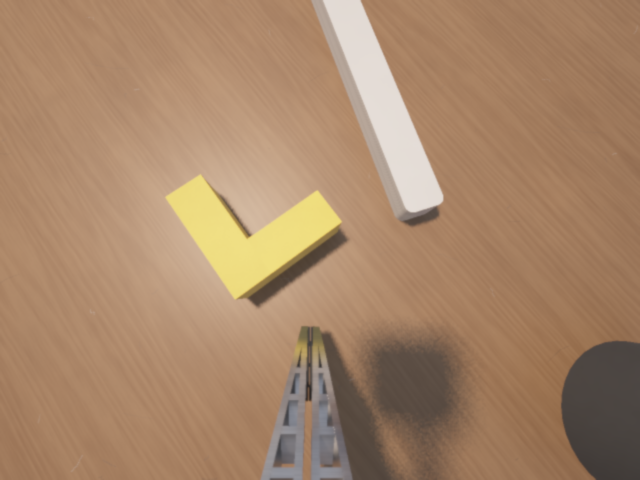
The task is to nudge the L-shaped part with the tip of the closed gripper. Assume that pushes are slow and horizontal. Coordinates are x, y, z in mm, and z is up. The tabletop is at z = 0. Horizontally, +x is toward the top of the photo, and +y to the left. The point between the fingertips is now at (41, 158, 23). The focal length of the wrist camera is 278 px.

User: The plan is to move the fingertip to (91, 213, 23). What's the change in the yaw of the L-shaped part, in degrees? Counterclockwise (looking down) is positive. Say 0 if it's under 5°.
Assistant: -40

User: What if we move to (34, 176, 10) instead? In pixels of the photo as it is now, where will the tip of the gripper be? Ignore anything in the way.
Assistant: (279, 345)
